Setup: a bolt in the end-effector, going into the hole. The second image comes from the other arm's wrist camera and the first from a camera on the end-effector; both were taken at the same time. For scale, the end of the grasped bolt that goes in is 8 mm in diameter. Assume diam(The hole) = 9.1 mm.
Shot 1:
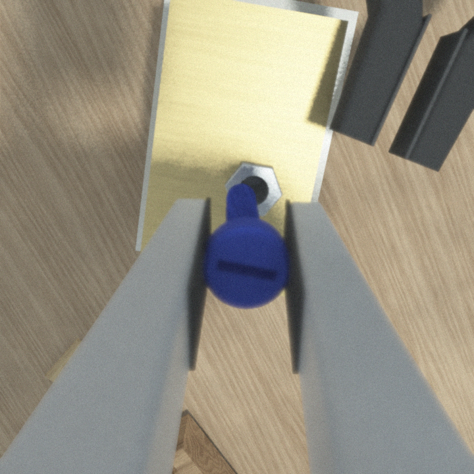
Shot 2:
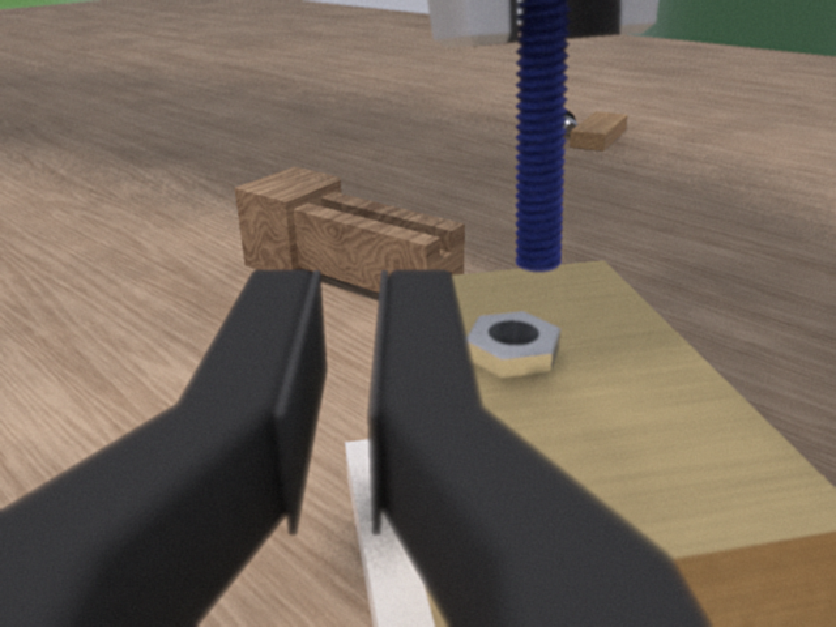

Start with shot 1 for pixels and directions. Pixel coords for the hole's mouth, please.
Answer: [253, 190]
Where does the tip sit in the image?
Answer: [240, 197]
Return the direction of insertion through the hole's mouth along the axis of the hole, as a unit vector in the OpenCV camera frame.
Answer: [0.03, -0.28, 0.96]
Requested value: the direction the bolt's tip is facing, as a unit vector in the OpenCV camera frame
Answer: [-0.01, -0.30, 0.95]
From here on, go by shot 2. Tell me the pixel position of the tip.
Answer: [538, 263]
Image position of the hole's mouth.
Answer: [513, 332]
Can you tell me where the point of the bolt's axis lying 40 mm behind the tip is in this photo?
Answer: [543, 11]
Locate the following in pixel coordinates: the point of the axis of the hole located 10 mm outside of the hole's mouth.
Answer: [516, 281]
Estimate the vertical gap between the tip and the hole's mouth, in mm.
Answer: 13.2 mm
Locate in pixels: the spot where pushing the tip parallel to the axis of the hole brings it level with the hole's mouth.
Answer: [533, 330]
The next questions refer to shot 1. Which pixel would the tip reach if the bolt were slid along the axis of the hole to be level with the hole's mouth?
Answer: [241, 188]
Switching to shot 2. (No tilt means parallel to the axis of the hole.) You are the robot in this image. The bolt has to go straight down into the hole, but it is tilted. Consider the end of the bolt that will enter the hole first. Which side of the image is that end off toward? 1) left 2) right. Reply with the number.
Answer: 2
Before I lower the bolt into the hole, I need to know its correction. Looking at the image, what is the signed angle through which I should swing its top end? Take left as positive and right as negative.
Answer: -2°
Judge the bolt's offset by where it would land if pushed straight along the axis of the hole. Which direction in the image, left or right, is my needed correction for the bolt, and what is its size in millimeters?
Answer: Left, 3.5 mm
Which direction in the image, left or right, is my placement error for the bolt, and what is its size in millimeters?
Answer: Right, 3.5 mm
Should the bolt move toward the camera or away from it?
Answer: toward
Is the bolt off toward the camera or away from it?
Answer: away
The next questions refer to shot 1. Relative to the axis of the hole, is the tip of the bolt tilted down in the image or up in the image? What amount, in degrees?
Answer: Up, 1°
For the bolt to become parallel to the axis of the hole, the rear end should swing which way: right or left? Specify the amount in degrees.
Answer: Left, 2°
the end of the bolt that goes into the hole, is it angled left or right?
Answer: left
